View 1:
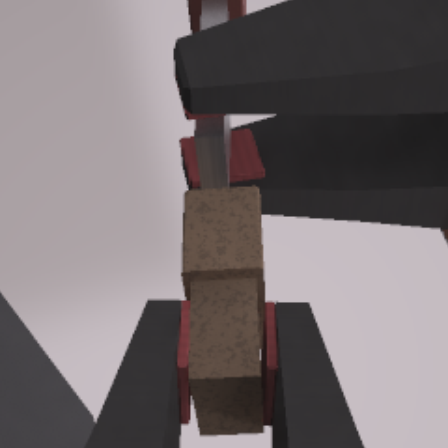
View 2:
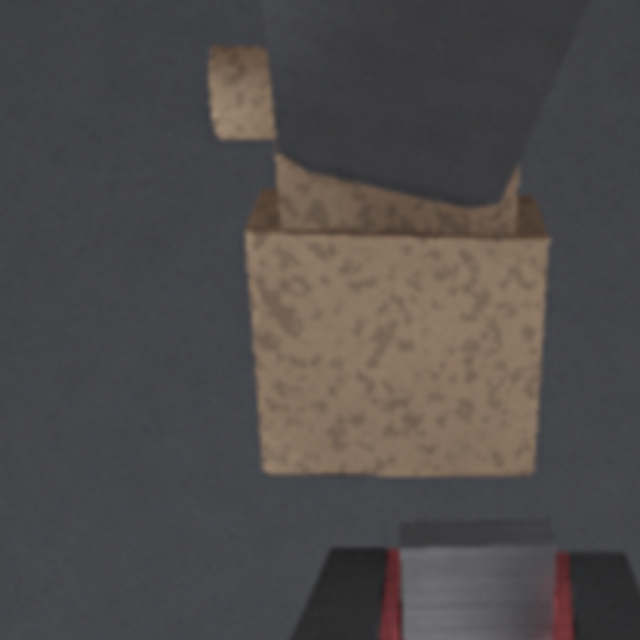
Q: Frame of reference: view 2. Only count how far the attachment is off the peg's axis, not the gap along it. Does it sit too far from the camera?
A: No.

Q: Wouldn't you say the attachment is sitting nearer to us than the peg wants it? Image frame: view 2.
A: Yes

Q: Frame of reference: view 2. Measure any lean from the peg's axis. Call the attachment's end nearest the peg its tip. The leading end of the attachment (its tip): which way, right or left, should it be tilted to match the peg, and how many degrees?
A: Right, 2°

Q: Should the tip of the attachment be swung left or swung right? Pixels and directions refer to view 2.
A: It should be swung right.

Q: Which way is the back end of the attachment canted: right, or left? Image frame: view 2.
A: It's canted right.

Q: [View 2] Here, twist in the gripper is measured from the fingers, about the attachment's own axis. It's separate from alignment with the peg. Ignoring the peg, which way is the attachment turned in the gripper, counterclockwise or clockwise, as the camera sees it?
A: It's turned counterclockwise in the gripper.

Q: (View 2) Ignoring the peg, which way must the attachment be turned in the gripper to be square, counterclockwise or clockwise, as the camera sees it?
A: It must be turned clockwise in the gripper.

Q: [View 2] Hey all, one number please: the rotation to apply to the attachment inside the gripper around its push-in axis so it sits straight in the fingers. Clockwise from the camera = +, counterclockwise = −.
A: 5°

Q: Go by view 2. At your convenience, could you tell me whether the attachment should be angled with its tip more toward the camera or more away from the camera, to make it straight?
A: Toward

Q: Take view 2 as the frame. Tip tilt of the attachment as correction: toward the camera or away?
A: As correction, the tip should be tilted 2° toward the camera.

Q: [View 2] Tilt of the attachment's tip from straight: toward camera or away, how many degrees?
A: Away, 2°

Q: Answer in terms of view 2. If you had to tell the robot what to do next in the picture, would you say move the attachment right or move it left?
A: I'd say move it right.

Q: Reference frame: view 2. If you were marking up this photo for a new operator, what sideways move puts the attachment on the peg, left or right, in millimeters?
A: Right, 7.9 mm
